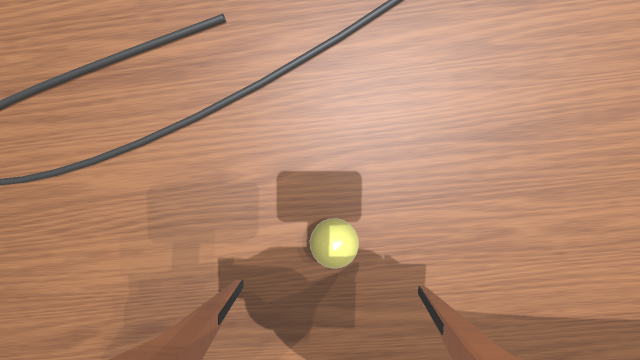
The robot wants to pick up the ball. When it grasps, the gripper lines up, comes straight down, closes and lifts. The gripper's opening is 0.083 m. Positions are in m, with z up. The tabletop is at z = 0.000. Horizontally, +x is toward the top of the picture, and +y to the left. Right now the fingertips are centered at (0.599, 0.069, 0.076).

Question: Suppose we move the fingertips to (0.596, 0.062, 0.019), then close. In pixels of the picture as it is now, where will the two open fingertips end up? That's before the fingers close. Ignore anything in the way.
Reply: (279, 246) and (402, 250)

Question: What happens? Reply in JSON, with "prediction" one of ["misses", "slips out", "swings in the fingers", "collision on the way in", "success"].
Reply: {"prediction": "success"}

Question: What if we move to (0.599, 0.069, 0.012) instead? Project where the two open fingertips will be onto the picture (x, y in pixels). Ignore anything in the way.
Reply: (271, 239) and (390, 243)

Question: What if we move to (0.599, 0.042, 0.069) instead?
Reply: (299, 278) and (469, 284)
